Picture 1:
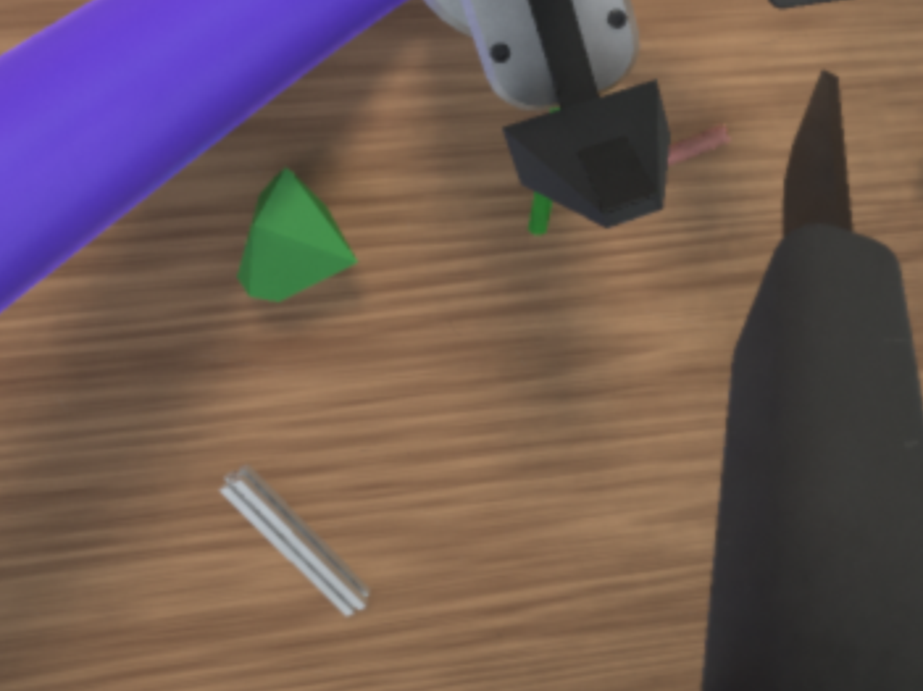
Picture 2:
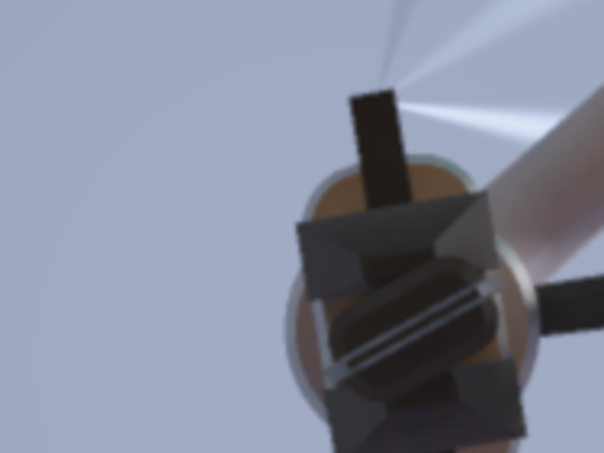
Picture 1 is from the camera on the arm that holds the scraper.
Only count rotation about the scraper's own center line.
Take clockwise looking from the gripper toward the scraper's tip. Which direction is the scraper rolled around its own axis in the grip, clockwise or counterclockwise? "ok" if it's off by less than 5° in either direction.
clockwise
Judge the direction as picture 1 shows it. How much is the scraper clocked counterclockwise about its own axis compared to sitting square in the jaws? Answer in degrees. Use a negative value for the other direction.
-20
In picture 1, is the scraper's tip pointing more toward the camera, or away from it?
away
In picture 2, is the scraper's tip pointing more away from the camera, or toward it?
toward
